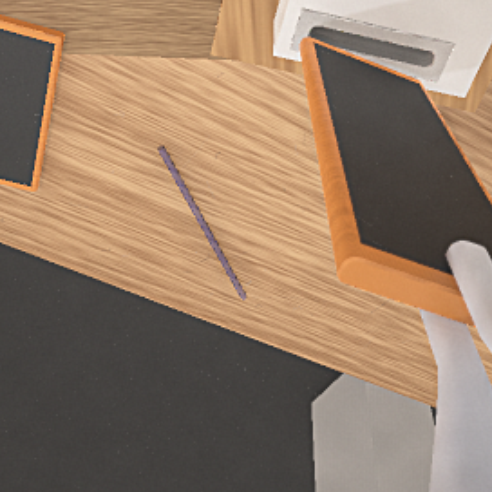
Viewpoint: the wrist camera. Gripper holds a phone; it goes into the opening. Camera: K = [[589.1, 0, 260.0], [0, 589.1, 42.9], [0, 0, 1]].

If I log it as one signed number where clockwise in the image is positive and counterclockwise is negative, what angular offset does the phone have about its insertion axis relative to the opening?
9°
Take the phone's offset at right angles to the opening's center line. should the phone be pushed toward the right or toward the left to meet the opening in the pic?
toward the right
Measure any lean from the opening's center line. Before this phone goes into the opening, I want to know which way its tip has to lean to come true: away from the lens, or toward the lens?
Toward the lens
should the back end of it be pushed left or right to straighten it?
left
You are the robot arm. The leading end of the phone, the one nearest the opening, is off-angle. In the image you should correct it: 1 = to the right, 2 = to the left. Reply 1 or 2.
1
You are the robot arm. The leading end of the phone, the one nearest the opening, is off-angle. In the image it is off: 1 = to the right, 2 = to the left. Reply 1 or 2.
2
